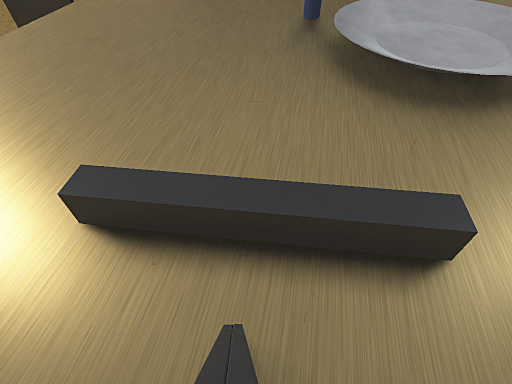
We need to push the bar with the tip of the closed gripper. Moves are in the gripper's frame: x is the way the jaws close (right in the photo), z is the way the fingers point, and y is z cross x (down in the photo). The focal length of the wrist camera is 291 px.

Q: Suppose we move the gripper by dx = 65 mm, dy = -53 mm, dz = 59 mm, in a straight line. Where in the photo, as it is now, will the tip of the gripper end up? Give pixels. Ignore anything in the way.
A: (337, 193)

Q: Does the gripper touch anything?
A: Yes
